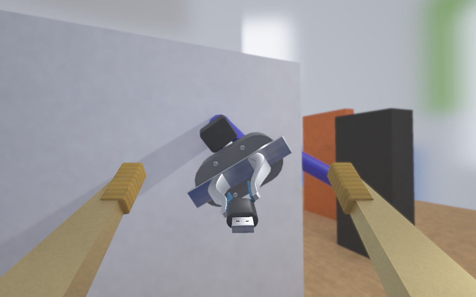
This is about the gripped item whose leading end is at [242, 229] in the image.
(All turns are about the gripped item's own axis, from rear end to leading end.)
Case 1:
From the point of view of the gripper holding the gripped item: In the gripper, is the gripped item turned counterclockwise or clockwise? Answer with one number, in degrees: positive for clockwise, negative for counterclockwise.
-30.2
